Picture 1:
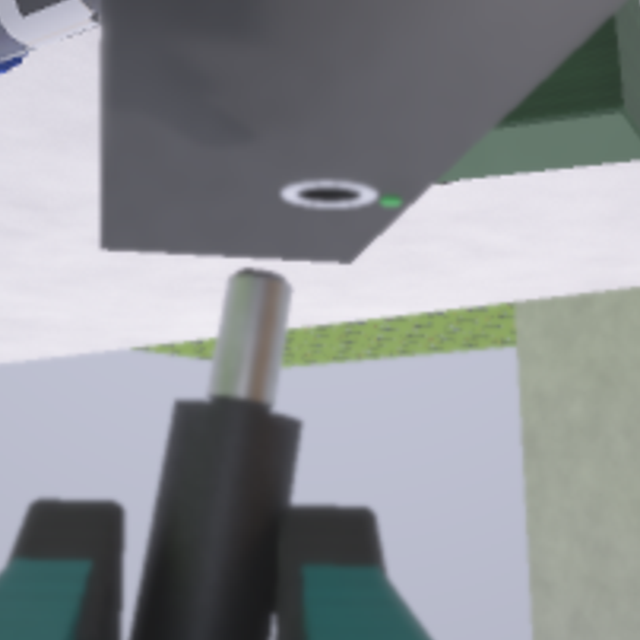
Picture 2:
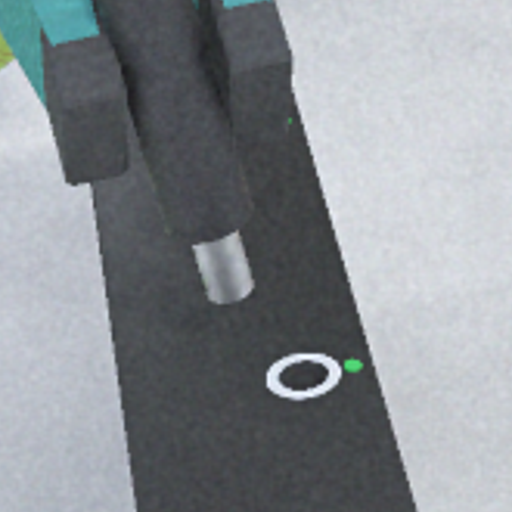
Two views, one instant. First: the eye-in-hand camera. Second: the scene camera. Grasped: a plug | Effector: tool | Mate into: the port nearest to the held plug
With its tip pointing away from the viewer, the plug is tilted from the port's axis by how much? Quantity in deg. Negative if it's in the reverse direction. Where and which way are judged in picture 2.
0
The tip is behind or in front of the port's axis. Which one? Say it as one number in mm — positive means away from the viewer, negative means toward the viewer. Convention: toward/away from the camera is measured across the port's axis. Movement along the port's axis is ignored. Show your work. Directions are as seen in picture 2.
Picture 2: tip at (232, 295), port at (303, 375)
Picture 1: tip at (261, 274), port at (329, 194)
Let g be the gap along the axis, d the offset away from picture 2's camera, and s the offset to the right in picture 2
s ≈ -7.1 mm
In picture 2 it looks 10.3 mm out along the axis: 0.82 g + 0.58 d + 0.01 s = 10.3
In picture 1 it looks 6.6 mm out along the axis: 0.97 g - 0.25 d + 0.06 s = 6.6
Solving: g = 8.7 mm, d = 5.6 mm
Answer: 5.6
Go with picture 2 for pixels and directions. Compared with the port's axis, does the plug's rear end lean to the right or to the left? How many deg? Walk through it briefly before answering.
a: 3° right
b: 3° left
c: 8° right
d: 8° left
Tip at (232, 295)
30 mm back along its center line: (168, 79)
If it were straight, that would be at (204, 71)
The difference has a component of 36.4 px to the left
At about 8.97 px/mm, that's 36.4 / 8.97 = 4.1 mm
Its rear end leans asin(4.1 / 30) = 8° that way, so its tip points to the right
Answer: d
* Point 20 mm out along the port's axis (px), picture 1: (326, 424)
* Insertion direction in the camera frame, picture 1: [0.02, -0.92, 0.39]
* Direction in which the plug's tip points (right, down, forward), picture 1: [0.15, -0.90, 0.41]
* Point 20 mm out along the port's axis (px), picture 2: (287, 230)
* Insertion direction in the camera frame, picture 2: [0.06, 0.91, 0.41]
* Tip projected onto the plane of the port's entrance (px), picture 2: (239, 357)
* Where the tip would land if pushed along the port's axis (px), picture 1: (265, 172)
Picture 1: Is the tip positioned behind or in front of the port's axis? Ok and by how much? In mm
In front, 6.9 mm
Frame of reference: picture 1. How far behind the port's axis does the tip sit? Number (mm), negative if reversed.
-6.9
